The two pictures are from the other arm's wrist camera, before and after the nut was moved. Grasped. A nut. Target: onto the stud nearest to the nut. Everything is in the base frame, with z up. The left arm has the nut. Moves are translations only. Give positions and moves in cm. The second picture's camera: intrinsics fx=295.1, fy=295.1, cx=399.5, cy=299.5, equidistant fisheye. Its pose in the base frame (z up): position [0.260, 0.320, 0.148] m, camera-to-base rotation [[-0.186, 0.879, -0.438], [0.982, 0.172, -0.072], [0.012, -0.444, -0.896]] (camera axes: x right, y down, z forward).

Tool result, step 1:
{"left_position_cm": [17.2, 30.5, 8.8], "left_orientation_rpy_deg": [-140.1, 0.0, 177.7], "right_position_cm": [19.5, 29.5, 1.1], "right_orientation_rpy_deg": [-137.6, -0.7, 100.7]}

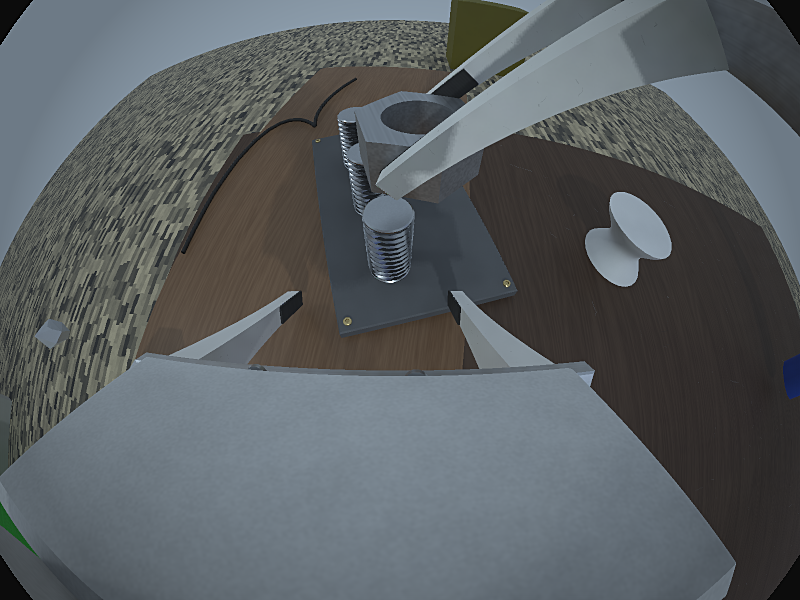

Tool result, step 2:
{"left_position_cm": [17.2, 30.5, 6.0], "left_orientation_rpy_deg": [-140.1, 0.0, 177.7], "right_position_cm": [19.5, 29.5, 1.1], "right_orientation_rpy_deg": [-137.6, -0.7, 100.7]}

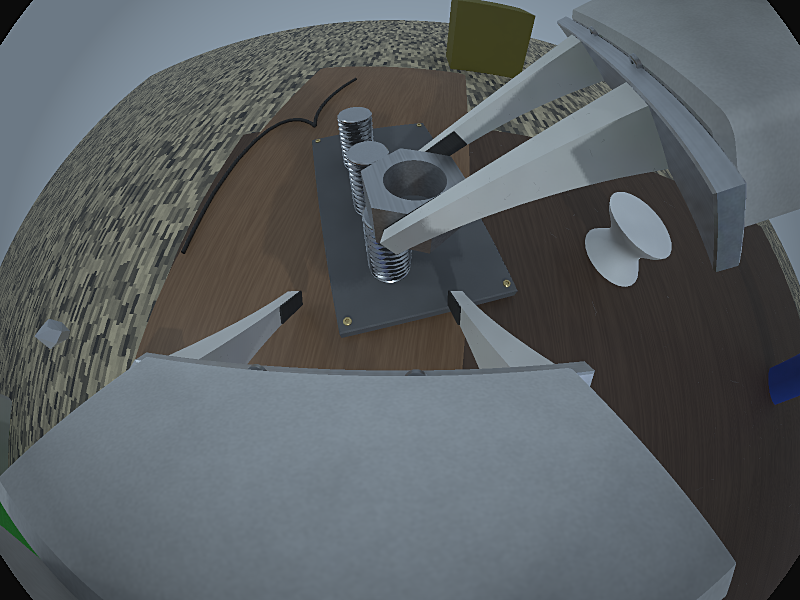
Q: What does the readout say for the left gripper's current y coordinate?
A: 30.5
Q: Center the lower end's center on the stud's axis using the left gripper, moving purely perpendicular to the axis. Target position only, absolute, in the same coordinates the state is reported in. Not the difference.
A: [17.2, 29.3, 6.0]
